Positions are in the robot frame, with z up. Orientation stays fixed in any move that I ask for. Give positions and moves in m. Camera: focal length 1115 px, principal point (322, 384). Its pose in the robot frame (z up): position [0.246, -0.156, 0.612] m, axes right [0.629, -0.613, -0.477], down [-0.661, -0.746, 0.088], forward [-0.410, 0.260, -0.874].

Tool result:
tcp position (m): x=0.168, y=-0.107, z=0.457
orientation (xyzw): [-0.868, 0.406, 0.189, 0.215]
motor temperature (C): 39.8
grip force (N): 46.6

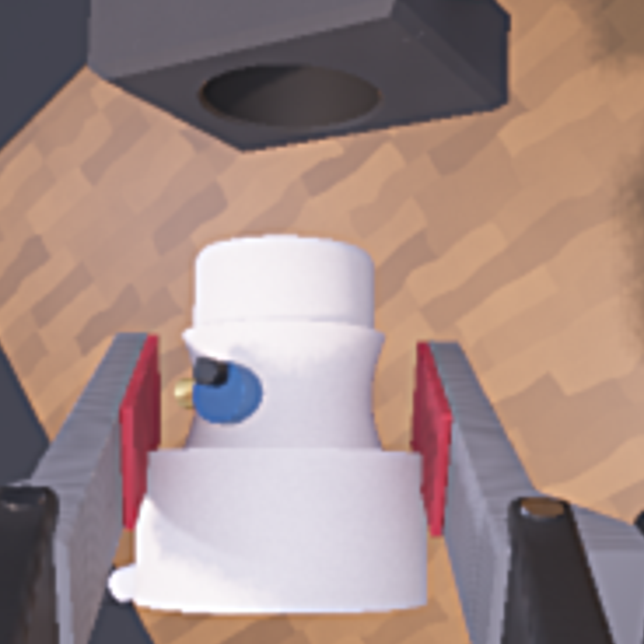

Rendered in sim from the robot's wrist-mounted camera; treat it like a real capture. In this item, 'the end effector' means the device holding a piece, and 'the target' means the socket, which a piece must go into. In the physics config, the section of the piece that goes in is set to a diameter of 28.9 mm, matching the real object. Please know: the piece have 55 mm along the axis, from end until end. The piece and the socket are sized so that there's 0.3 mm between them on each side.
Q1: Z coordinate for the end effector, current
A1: 0.457 m
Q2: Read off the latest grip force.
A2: 46.6 N
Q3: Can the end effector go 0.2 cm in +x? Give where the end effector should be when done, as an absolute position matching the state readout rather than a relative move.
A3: x=0.170, y=-0.107, z=0.457
